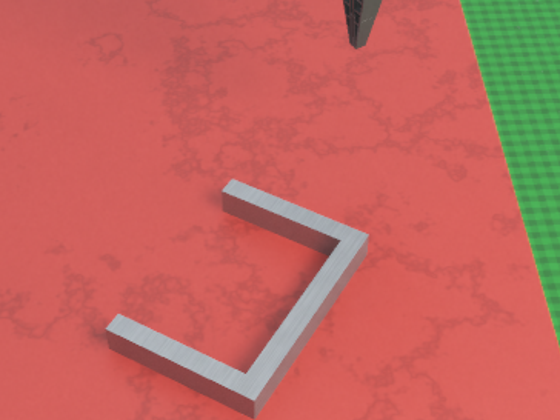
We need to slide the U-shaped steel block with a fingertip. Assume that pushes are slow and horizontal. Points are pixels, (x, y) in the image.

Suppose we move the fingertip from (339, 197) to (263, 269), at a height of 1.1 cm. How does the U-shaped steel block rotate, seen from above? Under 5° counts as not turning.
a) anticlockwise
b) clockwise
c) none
a
